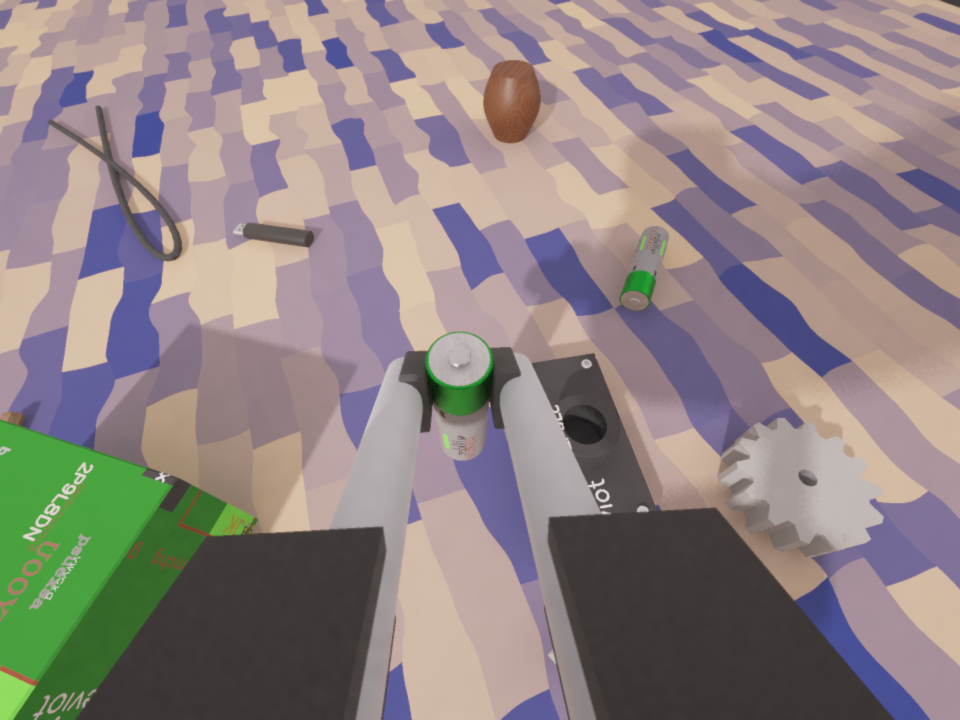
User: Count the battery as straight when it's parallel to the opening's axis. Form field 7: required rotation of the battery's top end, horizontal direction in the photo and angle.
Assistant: Left, 3°
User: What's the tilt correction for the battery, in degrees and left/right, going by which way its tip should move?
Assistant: 3° right
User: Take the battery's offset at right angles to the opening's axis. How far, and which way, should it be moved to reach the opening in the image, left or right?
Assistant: 38.4 mm right
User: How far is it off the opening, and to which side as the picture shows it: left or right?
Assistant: 38.4 mm to the left
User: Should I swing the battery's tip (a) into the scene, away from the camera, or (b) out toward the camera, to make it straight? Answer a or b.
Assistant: b
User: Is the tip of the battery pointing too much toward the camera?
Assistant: No
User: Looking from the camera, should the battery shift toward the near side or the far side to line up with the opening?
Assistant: Far side
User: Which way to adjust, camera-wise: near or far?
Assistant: Far.
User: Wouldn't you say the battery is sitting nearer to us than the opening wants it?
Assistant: Yes
